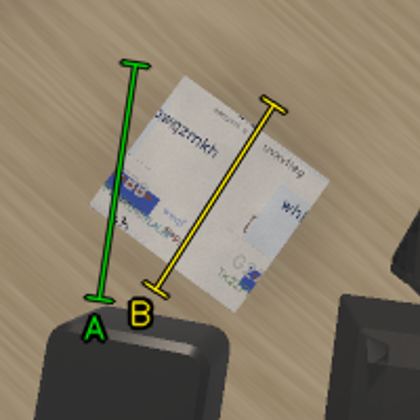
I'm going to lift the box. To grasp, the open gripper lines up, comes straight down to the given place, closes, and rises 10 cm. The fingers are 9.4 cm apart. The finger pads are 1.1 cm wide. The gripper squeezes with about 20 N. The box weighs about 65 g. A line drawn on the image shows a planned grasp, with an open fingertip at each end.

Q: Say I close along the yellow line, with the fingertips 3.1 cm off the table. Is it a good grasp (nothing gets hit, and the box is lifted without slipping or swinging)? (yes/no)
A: yes
